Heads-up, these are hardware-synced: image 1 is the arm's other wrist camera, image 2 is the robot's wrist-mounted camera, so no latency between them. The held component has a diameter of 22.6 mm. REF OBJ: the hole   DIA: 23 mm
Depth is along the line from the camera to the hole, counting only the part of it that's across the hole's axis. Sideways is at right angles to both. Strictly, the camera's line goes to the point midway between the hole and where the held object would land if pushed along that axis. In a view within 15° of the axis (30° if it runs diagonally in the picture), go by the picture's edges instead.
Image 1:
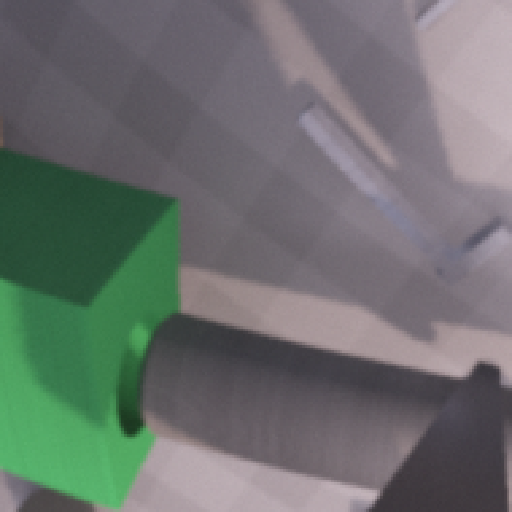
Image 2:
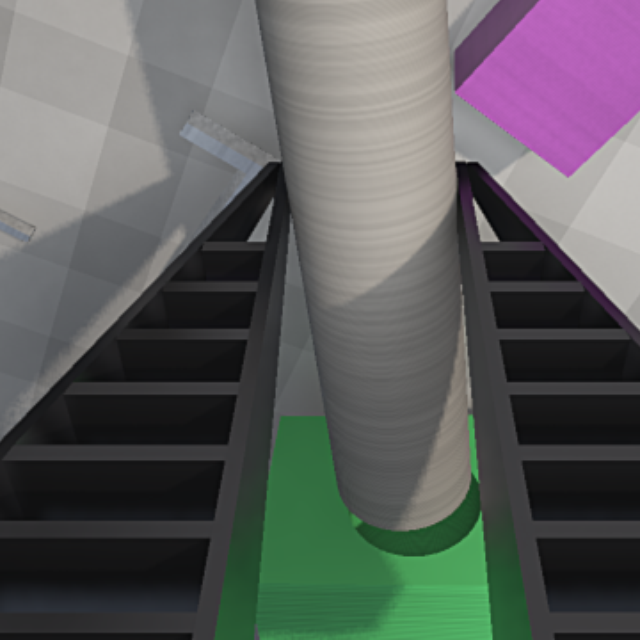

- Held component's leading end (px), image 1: (158, 370)
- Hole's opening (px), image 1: (141, 375)
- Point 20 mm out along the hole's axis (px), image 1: (242, 404)
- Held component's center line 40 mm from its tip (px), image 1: (367, 423)
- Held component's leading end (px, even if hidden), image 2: (404, 482)
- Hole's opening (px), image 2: (414, 499)
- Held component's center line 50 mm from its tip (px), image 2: (378, 243)
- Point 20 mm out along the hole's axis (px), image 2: (408, 415)
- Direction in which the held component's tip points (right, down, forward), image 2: [0.09, 0.83, 0.55]
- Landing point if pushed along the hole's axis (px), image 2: (405, 494)
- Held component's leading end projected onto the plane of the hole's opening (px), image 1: (142, 366)
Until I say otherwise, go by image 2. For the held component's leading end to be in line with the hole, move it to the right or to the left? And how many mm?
Right, 1 mm
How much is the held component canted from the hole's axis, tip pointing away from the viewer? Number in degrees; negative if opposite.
0
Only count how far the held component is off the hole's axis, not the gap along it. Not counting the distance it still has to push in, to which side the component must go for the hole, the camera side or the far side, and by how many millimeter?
To the camera side, 1 mm.
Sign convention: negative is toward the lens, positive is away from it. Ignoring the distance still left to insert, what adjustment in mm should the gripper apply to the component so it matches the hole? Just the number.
-1
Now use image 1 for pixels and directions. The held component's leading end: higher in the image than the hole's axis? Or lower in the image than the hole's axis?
Higher
